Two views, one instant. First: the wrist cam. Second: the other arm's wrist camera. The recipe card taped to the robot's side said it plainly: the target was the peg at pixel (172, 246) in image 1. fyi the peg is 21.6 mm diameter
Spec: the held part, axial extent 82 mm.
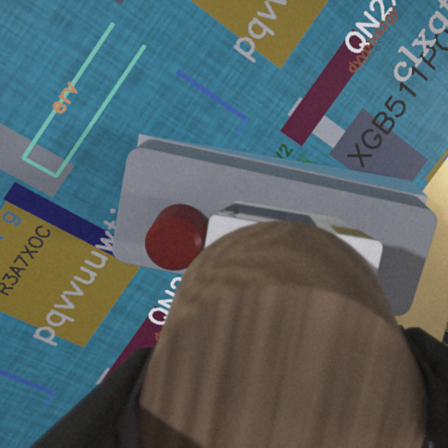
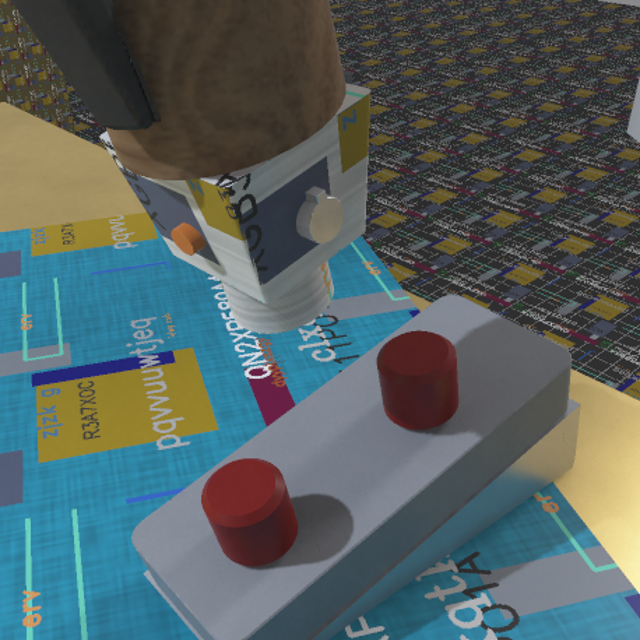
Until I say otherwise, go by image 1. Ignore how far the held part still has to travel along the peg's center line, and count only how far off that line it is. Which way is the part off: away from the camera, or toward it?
toward
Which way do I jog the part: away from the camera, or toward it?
away
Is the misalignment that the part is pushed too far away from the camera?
No
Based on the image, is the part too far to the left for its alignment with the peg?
No
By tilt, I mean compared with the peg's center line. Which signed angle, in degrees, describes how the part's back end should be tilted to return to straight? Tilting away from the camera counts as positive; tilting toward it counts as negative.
+2°
